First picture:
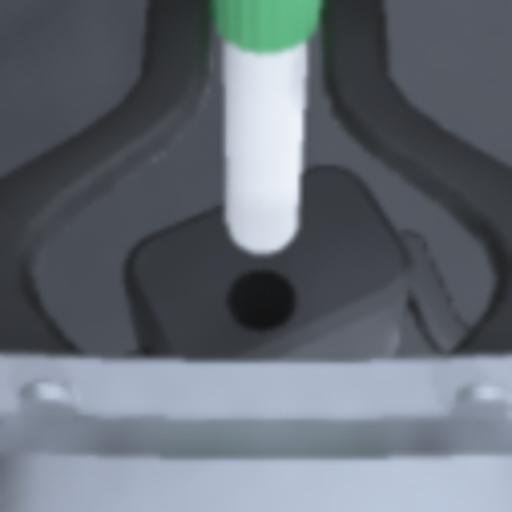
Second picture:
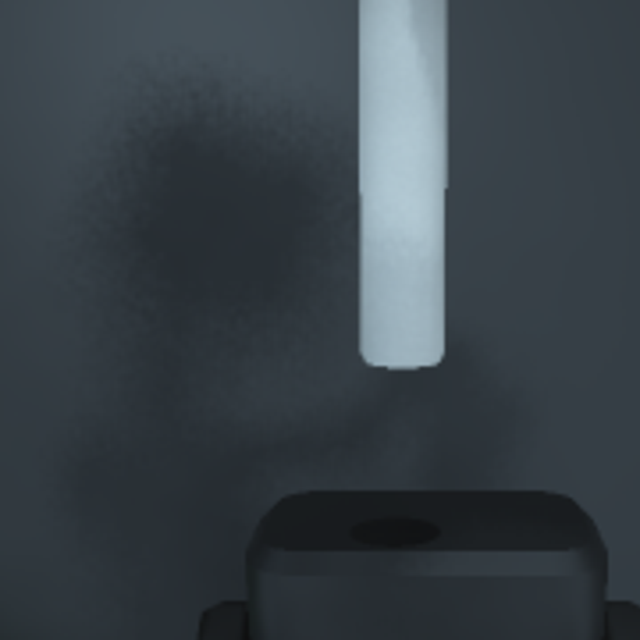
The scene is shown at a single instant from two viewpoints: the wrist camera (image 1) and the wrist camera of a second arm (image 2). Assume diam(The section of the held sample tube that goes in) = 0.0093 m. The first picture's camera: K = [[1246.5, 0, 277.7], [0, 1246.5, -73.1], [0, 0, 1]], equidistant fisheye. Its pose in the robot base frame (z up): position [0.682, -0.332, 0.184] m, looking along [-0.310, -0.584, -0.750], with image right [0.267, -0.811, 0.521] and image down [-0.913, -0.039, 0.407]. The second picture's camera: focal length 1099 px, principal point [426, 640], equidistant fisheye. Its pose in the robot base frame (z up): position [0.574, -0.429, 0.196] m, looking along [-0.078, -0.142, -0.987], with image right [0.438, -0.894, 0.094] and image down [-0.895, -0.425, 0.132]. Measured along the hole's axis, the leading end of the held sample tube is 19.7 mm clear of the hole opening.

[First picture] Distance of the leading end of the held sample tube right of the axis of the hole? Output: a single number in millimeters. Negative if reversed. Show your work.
Tip at [262, 225], hole at [261, 300]
Gap along the axis ≈ 19.7 mm
Pushed straight in, it lands at [261, 287]
Its miss has a component of 0.1 px right
Scale that way ≈ 6.64 px/mm
Offset = 0.1 / 6.64 = 0.0 mm
Final answer: 0.0

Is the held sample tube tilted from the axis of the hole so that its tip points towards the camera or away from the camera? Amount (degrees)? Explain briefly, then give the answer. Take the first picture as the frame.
If it were straight, the held sample tube would be seen about 29° from end-on
It's seen about 29° from end-on
Its back end leans 29 - 29 = 0°
Final answer: 0°

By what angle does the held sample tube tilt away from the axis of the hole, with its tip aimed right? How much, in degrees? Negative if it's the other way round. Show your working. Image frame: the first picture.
Tip at [262, 225]
30 mm back along its center line: [264, 104]
If it were straight, that would be at [263, 104]
The difference has a component of 1.2 px right
At about 8.46 px/mm, that's 1.2 / 8.46 = 0.1 mm
Its back end leans asin(0.1 / 30) = 0° that way
Final answer: 0

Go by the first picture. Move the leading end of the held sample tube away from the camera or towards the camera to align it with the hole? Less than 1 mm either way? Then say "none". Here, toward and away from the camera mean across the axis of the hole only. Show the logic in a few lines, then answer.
The first picture: tip at [262, 225], hole at [261, 300]
The second picture: tip at [402, 361], hole at [394, 531]
Let g be the gap along the axis, d the offset away from the first picture's camera, and s the offset to the right in the first picture
s ≈ 0.0 mm
In the first picture it looks 10.3 mm out along the axis: 0.43 g + 0.9 d = 10.3
In the second picture it looks 19.2 mm out along the axis: 0.95 g + 0.28 d - 0.15 s = 19.2
Solving: g = 19.6 mm, d = 2.1 mm
Final answer: Towards
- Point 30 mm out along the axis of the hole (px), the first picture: [262, 202]
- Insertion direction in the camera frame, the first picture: [-0.01, 0.67, 0.74]
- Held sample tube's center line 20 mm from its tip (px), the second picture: [402, 183]
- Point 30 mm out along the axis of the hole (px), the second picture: [392, 271]
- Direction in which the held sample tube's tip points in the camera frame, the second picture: [0.00, 0.91, 0.41]
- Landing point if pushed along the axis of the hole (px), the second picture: [403, 526]
